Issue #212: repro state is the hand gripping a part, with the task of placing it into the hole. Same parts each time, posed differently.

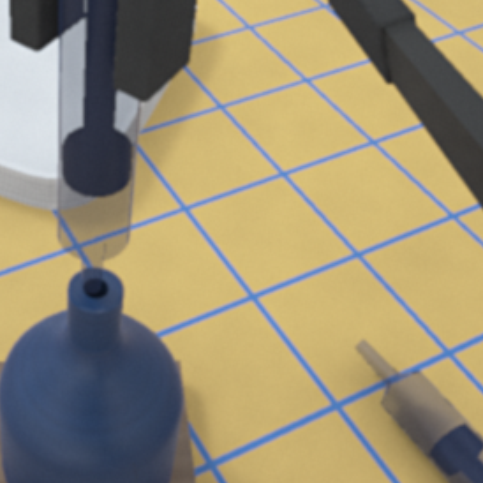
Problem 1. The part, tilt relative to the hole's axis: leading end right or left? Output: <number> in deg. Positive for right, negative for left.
0
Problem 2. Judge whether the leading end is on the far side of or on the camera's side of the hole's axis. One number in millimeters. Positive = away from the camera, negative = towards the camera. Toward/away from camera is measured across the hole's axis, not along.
0.4
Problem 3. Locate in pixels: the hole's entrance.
[95, 288]
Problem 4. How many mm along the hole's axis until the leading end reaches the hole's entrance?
0.2 mm

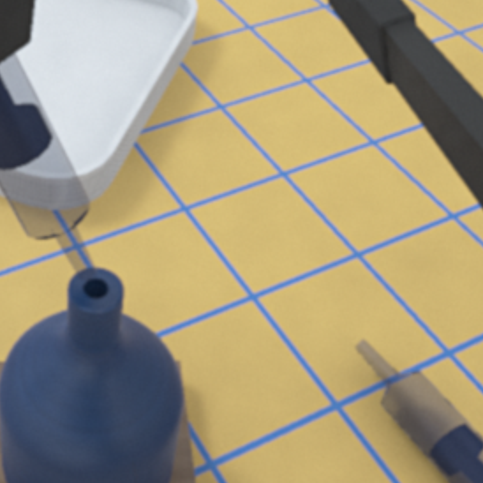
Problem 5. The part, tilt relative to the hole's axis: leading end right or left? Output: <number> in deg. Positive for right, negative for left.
24
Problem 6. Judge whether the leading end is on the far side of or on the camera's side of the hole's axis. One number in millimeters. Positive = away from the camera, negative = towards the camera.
1.0
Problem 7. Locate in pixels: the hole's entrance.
[95, 288]
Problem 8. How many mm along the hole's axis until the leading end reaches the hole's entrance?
3.4 mm

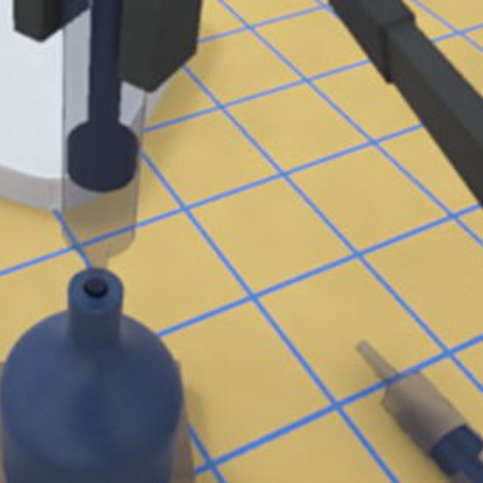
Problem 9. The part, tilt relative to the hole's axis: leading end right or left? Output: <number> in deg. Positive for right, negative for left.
0
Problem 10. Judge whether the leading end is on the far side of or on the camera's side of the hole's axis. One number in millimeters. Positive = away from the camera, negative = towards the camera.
-1.4
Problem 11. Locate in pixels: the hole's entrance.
[95, 288]
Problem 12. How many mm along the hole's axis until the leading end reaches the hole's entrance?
3.0 mm

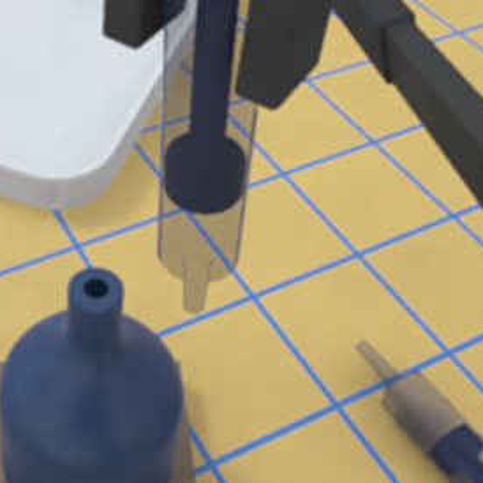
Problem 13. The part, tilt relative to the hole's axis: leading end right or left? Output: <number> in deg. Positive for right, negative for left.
3
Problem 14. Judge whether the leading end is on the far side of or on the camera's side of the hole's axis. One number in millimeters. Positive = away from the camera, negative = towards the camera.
-11.0
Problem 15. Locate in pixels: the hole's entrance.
[95, 288]
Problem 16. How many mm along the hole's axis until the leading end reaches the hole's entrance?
12.7 mm

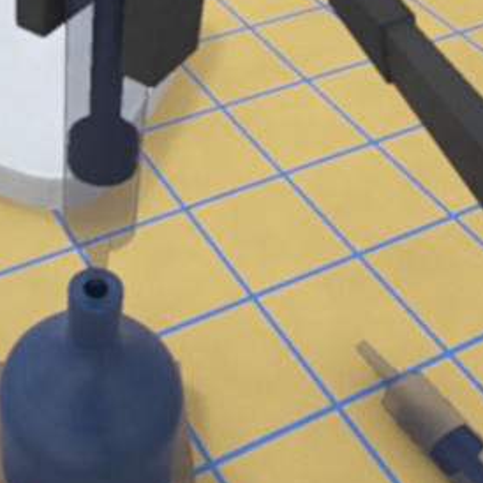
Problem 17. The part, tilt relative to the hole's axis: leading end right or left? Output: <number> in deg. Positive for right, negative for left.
0
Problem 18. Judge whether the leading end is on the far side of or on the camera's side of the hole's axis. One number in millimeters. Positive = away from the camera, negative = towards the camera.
0.0
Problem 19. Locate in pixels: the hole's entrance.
[95, 288]
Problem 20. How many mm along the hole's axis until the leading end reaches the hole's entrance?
3.2 mm
